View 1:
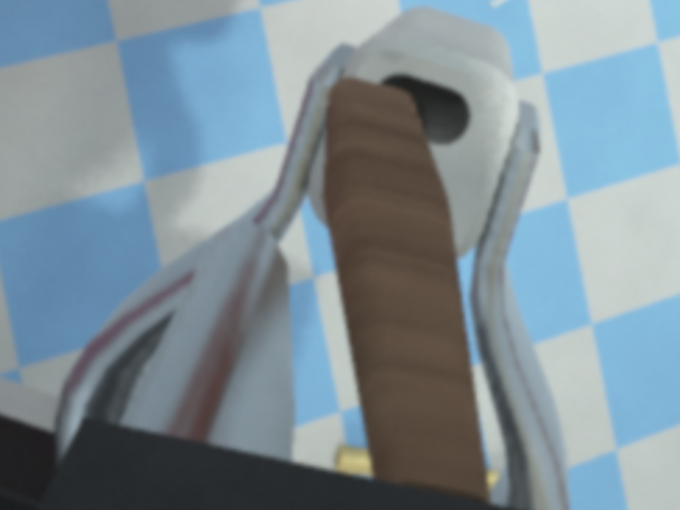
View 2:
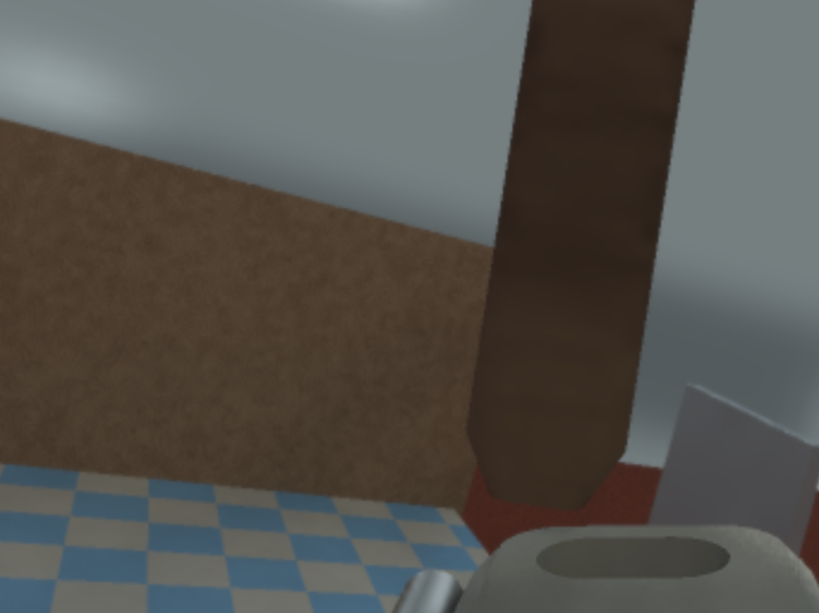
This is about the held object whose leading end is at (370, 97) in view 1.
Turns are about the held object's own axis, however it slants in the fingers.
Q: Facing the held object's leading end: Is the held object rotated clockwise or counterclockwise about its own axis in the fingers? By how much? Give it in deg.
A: 17° counterclockwise
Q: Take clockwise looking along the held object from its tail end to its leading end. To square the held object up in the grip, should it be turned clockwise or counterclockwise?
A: counterclockwise
